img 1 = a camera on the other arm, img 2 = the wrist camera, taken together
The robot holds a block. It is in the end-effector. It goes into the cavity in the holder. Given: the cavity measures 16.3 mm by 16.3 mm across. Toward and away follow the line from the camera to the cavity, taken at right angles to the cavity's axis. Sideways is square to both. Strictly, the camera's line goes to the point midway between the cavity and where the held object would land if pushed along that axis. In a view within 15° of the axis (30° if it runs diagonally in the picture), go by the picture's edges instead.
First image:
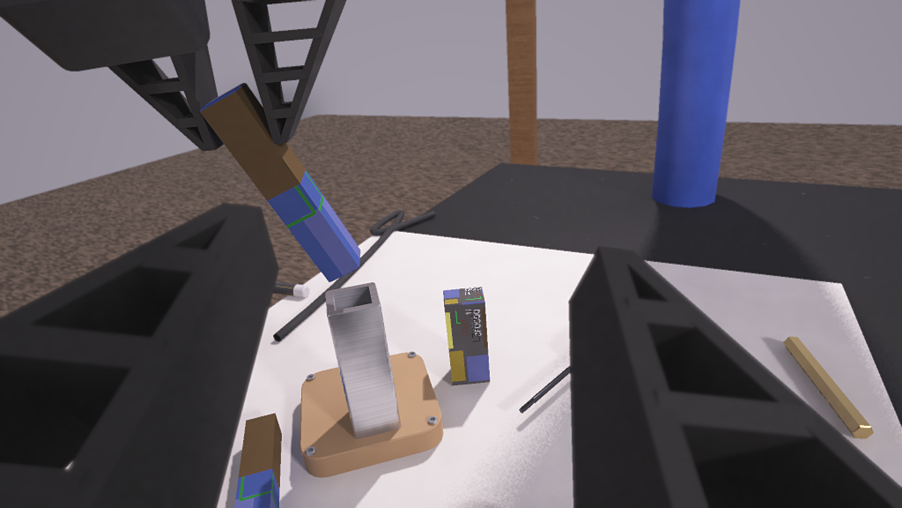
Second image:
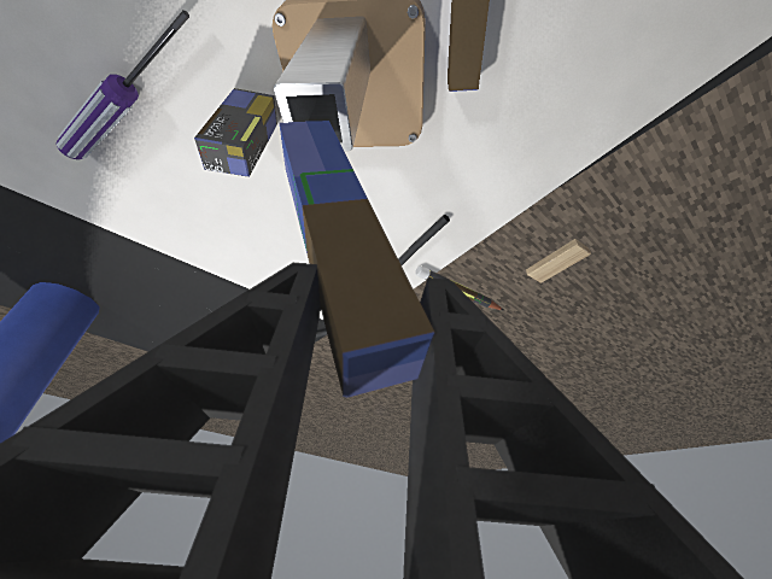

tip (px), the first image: (346, 267)
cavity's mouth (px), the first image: (352, 297)
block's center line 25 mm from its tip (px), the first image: (313, 221)
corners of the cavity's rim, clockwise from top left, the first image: (332, 292), (368, 285), (372, 303), (334, 310)
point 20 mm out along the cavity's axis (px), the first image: (344, 257)
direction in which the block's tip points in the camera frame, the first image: [0.43, 0.76, 0.49]
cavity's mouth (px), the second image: (315, 120)
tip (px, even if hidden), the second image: (306, 144)
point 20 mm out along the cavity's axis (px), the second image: (302, 152)
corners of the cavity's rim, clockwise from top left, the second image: (285, 96), (334, 94), (342, 143), (298, 144)
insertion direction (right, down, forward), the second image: [0.06, -0.79, 0.61]
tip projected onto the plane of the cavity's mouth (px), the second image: (315, 121)
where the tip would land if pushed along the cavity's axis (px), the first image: (352, 297)
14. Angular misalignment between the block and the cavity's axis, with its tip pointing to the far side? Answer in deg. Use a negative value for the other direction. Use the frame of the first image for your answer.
1
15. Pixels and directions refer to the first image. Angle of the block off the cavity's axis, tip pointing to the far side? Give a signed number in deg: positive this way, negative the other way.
1
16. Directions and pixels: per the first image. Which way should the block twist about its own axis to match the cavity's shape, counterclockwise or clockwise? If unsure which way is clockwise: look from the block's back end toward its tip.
counterclockwise
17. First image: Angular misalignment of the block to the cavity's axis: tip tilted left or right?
right
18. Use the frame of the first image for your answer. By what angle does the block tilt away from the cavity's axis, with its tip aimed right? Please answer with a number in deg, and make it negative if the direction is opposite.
22
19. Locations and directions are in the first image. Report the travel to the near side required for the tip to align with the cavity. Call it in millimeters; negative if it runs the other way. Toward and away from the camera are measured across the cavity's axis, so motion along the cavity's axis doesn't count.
0.2
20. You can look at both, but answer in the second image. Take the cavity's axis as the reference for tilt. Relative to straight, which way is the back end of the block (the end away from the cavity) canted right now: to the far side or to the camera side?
Camera side
